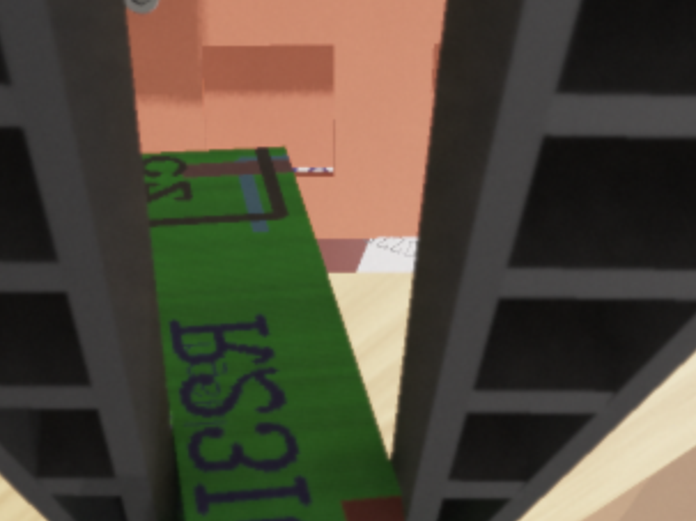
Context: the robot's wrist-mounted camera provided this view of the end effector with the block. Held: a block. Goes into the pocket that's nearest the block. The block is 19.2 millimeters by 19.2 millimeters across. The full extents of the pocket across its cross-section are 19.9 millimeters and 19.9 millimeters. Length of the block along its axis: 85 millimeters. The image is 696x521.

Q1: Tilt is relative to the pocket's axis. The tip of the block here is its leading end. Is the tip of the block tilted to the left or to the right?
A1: The tip is tilted to the left.

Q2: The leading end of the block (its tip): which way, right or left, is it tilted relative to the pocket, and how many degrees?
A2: Left, 9°

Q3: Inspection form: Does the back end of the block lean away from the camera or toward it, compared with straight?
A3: The back end leans 5° away from the camera.

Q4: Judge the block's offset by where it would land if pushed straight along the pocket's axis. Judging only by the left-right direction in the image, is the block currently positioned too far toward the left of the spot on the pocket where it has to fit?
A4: Yes

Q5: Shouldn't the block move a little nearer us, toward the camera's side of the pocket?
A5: Yes

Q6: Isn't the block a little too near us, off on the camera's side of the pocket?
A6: No

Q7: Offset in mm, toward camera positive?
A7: -4 mm
